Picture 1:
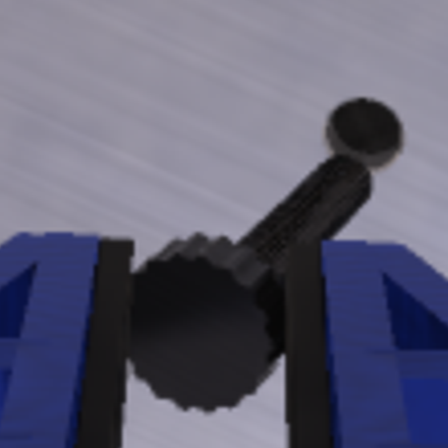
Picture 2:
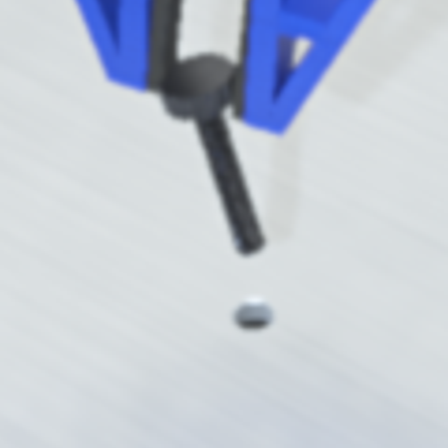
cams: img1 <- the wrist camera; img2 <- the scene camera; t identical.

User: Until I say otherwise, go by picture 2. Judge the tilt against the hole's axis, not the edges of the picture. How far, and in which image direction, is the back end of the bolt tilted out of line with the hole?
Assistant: 11° to the left

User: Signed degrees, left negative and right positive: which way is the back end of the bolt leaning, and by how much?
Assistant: -11°

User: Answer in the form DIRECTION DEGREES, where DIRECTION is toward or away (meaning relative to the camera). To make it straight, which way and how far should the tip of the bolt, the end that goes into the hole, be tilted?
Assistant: away 6

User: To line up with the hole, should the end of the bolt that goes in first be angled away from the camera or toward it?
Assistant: away
